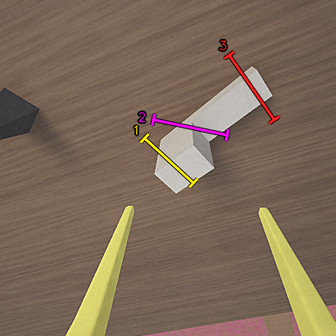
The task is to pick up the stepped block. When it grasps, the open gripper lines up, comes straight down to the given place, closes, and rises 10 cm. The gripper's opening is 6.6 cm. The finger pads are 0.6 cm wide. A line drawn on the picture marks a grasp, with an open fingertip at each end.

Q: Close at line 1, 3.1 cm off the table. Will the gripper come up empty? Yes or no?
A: No
